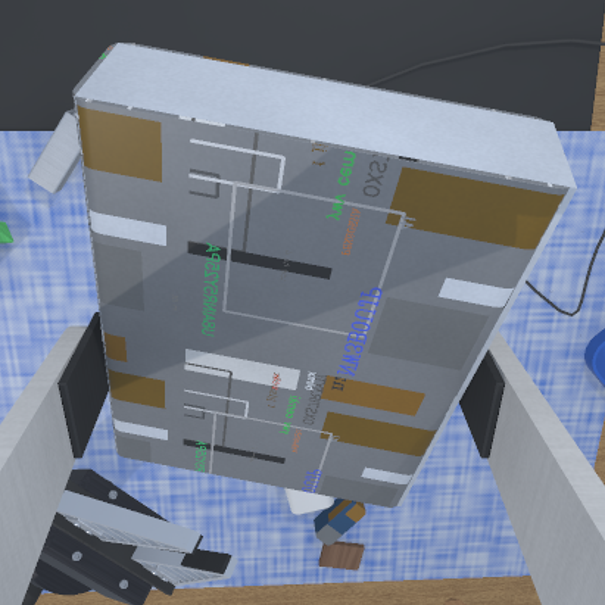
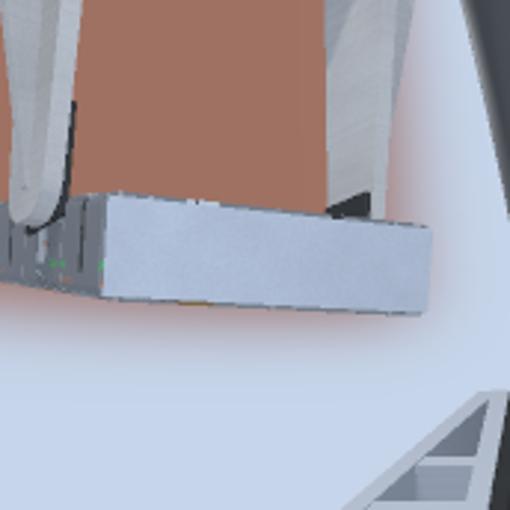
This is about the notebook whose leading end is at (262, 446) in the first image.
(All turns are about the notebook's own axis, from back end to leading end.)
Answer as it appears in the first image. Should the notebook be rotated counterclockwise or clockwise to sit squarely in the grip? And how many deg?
8° counterclockwise
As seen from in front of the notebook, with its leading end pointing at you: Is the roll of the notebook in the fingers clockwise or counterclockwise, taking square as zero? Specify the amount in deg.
8° counterclockwise
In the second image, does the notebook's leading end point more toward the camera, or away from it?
Toward
